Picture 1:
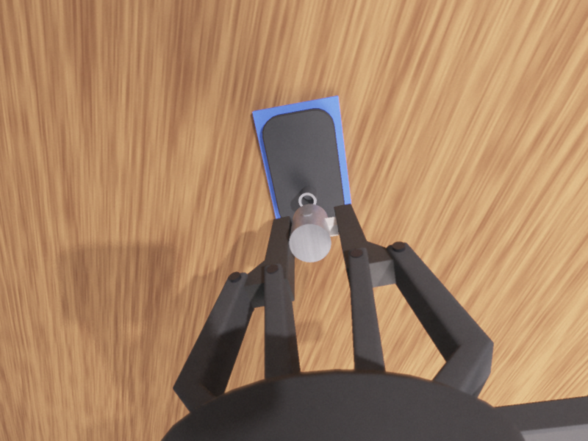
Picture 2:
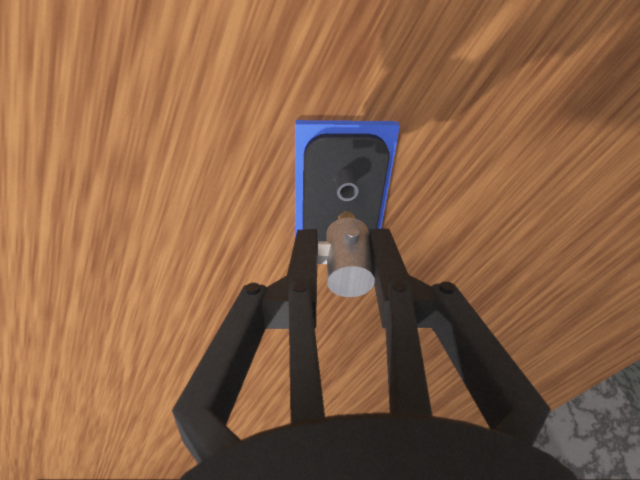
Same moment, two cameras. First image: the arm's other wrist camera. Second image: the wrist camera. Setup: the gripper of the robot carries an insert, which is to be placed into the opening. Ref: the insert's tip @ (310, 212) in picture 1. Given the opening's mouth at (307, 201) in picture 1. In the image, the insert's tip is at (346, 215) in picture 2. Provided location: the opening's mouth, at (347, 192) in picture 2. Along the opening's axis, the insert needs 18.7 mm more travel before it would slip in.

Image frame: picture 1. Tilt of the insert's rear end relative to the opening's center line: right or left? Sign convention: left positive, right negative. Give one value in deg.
-2.9
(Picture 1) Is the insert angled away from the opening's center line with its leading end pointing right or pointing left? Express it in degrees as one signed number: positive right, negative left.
-2.9
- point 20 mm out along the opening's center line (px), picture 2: (353, 216)
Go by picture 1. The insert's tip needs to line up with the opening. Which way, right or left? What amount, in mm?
2.9 mm left
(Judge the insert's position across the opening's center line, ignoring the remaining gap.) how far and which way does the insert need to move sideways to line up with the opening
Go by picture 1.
2.9 mm left
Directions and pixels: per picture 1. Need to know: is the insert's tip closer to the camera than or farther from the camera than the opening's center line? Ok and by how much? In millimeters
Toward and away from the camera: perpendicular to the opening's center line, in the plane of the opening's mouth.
1.3 mm closer
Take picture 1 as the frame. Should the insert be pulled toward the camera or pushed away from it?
pushed
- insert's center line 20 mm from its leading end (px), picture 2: (348, 246)
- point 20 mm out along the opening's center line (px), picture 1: (304, 214)
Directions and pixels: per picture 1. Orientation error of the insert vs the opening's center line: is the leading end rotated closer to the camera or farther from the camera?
farther
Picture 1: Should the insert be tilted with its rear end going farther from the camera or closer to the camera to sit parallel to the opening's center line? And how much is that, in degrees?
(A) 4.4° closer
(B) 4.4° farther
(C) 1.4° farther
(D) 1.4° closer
B
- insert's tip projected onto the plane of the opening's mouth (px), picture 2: (341, 192)
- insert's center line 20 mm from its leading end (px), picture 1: (310, 226)
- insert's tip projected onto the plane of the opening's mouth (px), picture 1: (312, 200)
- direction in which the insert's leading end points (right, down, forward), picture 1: [0.05, -0.35, 0.93]
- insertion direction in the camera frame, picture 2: [-0.07, -0.64, 0.76]
